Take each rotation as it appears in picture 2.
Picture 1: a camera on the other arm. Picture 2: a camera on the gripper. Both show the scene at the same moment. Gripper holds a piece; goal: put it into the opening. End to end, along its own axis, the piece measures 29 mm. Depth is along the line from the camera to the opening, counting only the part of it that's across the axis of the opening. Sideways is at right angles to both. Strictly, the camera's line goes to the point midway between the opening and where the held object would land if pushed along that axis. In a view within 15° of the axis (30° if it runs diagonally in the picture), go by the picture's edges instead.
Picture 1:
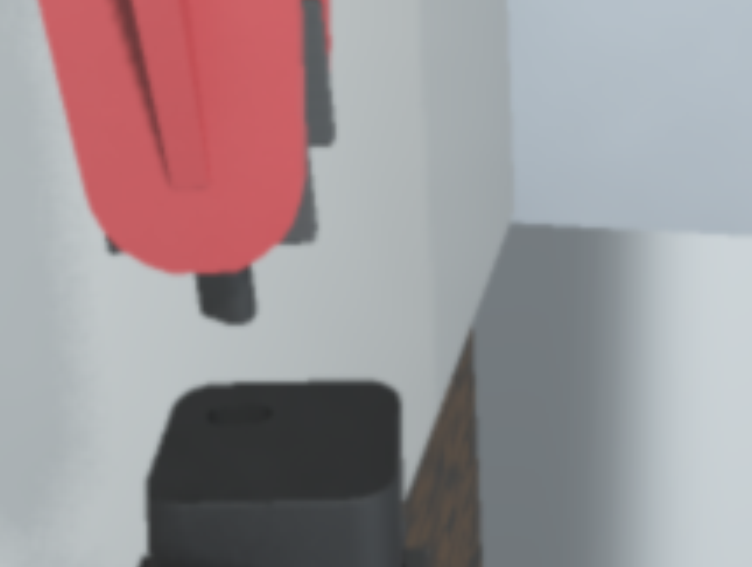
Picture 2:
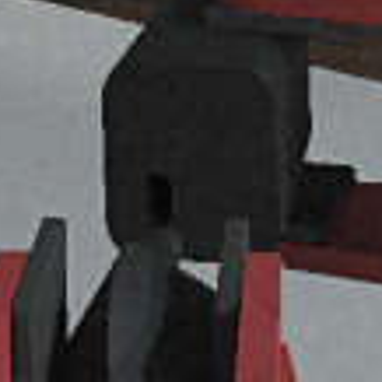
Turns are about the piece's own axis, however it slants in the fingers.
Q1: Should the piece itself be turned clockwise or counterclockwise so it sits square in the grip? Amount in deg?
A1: counterclockwise, 30.7 deg
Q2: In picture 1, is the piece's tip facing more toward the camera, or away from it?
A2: away
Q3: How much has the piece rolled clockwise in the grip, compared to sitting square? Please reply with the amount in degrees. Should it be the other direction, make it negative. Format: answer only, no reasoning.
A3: 30.7
